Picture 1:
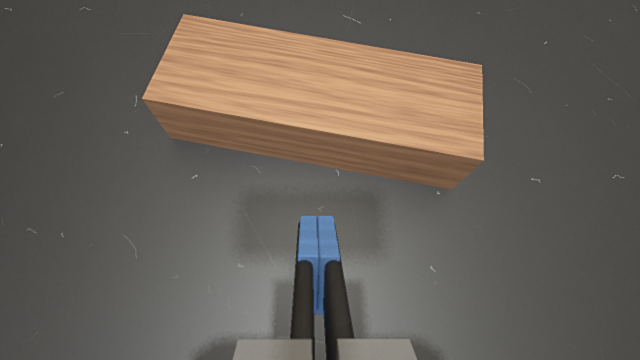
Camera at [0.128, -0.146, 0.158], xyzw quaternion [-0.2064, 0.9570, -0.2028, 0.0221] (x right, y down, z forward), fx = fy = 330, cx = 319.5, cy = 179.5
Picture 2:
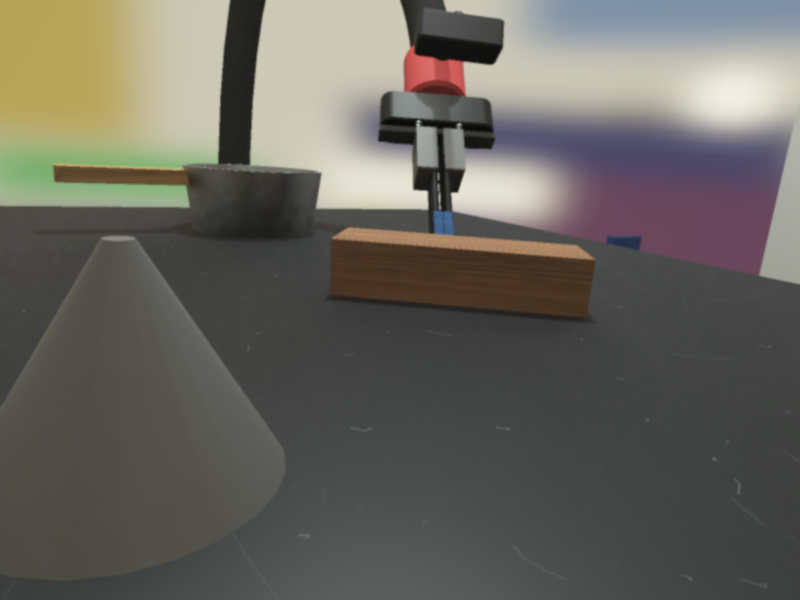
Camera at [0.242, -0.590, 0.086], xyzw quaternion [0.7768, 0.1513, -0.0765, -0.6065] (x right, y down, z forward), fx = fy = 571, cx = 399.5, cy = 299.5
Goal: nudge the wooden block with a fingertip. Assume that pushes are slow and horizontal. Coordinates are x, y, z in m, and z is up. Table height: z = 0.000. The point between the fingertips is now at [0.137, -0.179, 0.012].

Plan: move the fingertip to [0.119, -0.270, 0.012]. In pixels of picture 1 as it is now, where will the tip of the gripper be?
[415, 103]

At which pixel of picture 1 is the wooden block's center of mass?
[319, 103]

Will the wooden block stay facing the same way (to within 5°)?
No

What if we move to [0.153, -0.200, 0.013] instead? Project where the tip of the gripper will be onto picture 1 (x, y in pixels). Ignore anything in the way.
[304, 186]
